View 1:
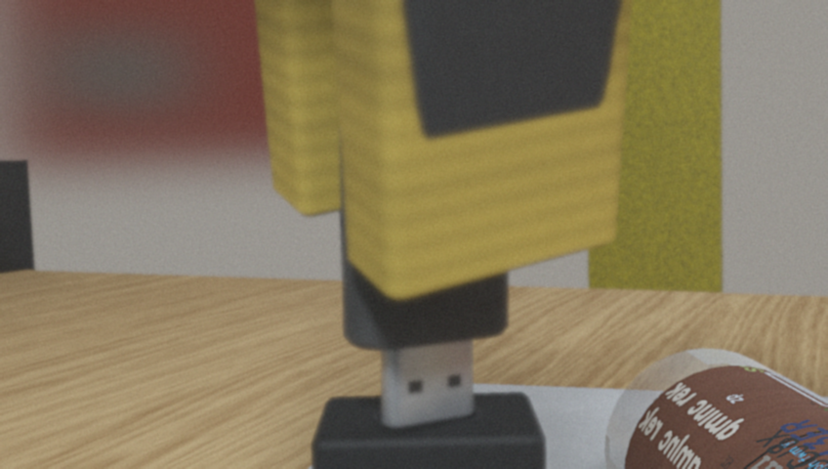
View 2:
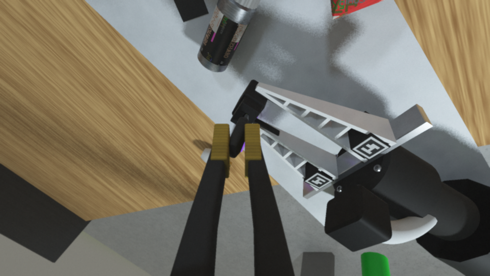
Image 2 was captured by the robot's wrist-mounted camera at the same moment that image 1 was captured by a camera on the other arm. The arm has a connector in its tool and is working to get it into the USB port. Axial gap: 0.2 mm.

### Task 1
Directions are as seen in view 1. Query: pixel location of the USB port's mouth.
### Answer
[427, 414]

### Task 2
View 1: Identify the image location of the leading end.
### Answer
[428, 418]

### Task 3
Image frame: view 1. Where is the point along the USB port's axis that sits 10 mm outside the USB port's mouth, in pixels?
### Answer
[424, 299]

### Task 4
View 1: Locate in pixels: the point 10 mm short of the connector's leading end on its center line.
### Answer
[427, 301]

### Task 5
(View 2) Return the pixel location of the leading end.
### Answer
[246, 119]

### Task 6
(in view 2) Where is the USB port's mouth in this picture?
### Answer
[244, 117]

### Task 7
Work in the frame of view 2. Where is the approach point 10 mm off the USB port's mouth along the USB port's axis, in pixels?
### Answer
[239, 127]

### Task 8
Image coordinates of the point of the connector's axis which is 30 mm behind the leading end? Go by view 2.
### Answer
[232, 151]

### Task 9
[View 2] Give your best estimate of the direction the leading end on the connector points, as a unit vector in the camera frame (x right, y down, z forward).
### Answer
[0.26, -0.64, 0.72]

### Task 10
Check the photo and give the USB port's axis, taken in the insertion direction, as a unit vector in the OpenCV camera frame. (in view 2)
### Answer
[0.27, -0.65, 0.71]

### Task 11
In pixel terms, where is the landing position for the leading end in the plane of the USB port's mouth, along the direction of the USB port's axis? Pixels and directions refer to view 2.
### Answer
[246, 119]

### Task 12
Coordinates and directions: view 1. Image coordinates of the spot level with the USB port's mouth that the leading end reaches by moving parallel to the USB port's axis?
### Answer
[428, 421]

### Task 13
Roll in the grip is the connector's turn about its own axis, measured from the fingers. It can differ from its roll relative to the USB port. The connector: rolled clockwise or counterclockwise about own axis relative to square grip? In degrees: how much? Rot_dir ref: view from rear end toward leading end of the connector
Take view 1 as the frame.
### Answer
clockwise, 1°

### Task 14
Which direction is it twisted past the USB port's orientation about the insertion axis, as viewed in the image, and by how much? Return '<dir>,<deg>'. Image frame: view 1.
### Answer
counterclockwise,27

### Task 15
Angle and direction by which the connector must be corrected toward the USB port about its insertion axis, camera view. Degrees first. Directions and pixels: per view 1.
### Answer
27° clockwise

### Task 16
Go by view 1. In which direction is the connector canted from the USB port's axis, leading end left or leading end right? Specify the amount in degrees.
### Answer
left, 1°

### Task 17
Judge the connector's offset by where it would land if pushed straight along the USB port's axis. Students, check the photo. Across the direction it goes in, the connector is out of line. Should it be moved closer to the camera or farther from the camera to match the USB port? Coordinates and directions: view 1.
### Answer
Farther

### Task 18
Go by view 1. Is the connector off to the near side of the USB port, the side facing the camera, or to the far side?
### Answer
near
